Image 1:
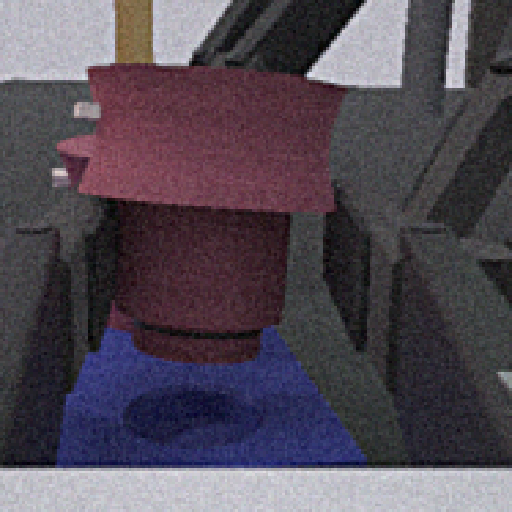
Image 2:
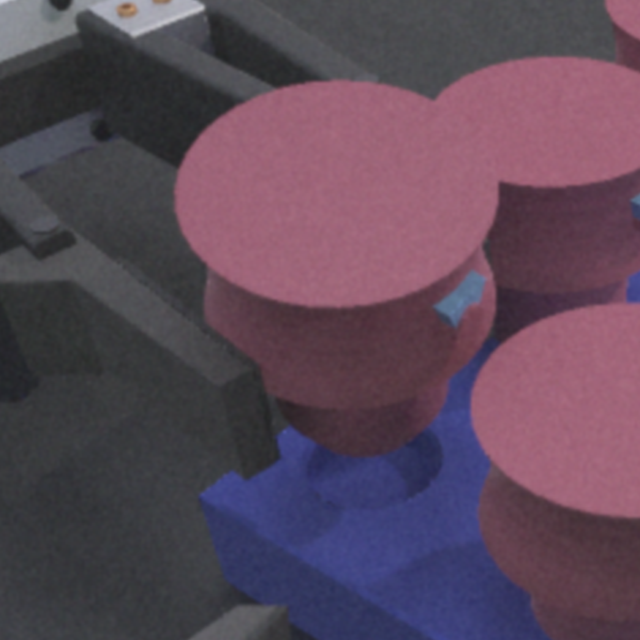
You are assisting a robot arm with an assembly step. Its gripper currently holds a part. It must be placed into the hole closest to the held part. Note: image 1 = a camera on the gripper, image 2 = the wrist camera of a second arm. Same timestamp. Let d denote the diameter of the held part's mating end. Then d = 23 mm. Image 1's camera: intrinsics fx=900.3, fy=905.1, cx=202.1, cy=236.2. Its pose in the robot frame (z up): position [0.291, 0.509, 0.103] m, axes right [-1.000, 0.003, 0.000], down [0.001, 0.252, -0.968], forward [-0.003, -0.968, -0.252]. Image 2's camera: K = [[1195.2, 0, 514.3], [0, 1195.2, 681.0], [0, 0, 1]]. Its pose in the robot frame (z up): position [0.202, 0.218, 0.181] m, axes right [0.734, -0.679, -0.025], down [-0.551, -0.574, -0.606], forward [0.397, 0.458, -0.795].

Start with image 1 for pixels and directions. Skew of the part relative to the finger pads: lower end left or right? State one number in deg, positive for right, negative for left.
-4
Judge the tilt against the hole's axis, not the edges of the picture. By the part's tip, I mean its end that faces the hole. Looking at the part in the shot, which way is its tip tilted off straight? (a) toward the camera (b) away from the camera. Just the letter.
a
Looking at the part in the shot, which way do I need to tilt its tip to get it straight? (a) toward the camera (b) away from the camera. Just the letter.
b
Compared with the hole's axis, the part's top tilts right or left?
right
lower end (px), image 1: [195, 350]
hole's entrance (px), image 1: [195, 413]
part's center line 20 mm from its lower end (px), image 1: [204, 237]
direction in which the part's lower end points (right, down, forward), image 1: [-0.08, 0.99, 0.08]
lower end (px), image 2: [364, 407]
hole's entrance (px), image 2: [372, 459]
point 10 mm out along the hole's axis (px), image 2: [365, 416]
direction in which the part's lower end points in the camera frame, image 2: [-0.03, 0.46, 0.89]
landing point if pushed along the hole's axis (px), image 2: [372, 459]
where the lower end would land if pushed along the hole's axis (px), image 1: [195, 413]
